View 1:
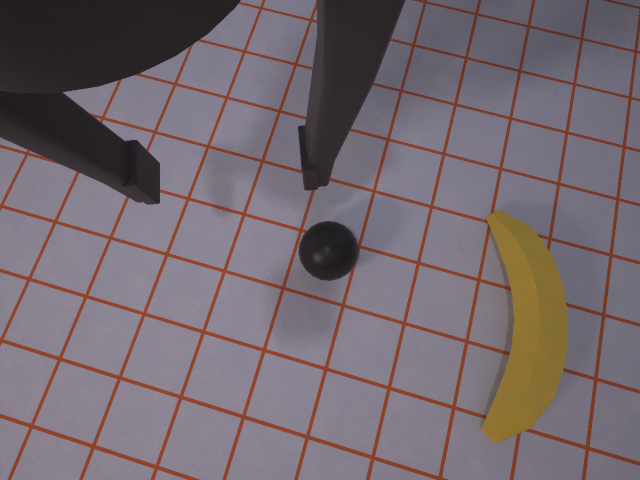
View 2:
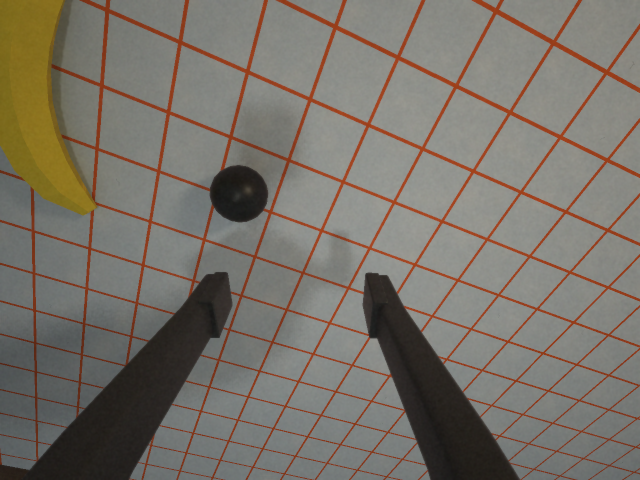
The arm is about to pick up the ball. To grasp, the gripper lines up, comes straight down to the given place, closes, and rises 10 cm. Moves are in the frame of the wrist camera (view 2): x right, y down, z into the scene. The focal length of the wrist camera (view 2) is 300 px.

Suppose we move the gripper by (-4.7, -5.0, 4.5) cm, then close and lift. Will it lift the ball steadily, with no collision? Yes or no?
No

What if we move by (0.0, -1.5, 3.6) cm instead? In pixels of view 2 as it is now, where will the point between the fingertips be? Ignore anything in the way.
(301, 255)

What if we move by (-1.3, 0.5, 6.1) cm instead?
(285, 282)
